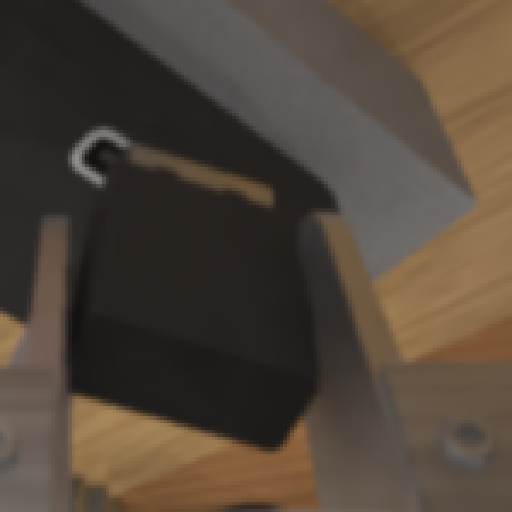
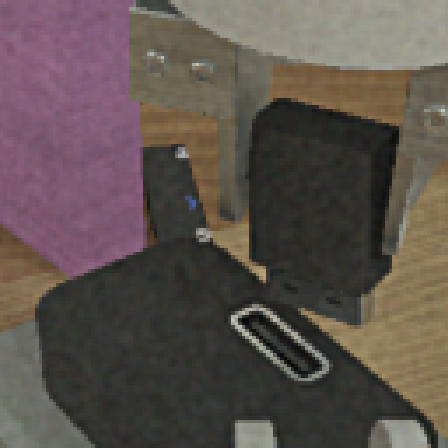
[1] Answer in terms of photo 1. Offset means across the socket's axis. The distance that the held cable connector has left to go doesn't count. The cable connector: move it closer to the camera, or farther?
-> Farther

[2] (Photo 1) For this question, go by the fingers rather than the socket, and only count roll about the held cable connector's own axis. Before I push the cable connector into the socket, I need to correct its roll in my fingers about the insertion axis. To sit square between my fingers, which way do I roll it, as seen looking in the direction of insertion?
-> Counterclockwise

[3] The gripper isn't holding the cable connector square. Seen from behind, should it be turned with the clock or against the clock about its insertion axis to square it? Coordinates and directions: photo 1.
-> It should be turned against the clock.

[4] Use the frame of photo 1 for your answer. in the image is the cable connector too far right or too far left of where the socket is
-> too far right

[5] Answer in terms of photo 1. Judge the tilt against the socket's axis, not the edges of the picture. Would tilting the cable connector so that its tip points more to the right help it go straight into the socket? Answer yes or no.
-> no

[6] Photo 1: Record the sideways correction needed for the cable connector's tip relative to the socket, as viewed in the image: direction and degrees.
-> Left, 3°

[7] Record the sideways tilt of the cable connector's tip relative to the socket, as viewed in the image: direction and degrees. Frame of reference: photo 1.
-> Right, 3°

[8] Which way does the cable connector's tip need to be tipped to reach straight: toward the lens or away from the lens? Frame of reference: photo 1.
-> Toward the lens, by 4°.

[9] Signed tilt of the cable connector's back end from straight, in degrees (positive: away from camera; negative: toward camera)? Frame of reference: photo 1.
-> -4°

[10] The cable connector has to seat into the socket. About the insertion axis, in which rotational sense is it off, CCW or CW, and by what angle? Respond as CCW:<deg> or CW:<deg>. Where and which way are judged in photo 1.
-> CCW:21

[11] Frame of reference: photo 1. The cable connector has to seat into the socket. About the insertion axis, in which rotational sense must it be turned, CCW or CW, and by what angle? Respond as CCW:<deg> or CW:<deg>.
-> CW:21
